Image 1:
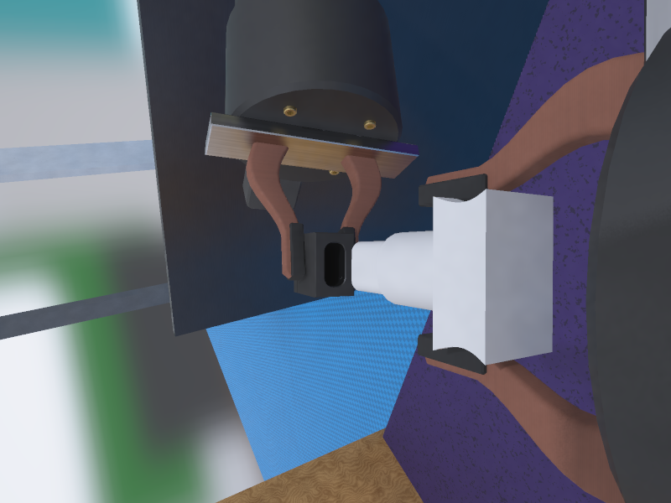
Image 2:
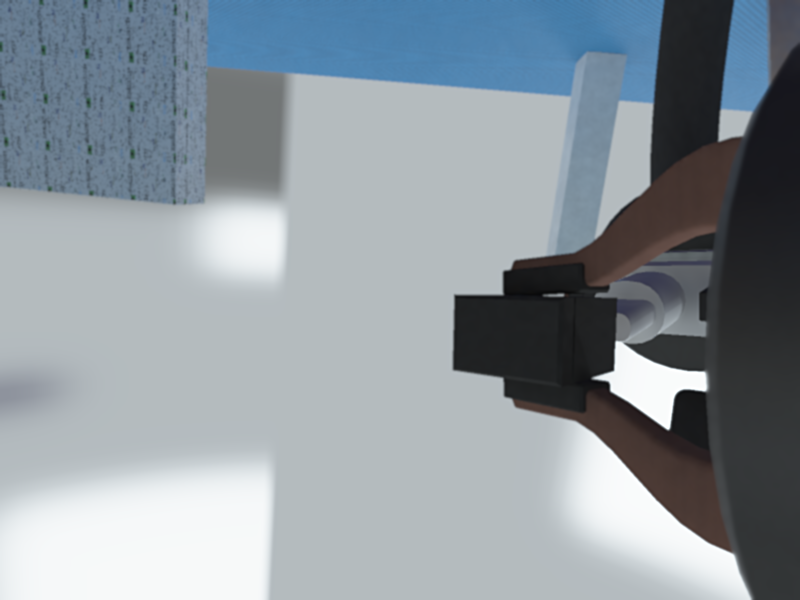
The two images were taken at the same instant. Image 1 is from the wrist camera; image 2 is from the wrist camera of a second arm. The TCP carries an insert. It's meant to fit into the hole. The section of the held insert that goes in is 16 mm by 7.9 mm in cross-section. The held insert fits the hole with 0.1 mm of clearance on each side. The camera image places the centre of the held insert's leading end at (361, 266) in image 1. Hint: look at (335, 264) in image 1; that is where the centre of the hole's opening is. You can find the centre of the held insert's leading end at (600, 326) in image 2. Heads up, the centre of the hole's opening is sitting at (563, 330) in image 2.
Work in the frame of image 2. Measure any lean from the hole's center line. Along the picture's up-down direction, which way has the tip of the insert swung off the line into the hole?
Downward
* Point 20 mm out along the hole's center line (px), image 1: (357, 265)
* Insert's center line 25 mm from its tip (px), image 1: (412, 269)
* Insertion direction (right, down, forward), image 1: [-0.38, 0.01, 0.93]
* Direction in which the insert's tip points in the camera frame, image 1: [-0.52, 0.00, 0.86]
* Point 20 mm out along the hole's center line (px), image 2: (596, 327)
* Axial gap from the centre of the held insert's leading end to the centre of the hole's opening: 22.4 mm
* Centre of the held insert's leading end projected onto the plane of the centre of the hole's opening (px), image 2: (563, 330)
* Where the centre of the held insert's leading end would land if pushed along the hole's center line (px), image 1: (335, 264)

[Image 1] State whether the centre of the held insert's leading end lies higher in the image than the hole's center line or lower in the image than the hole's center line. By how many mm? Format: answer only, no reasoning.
0.0 mm
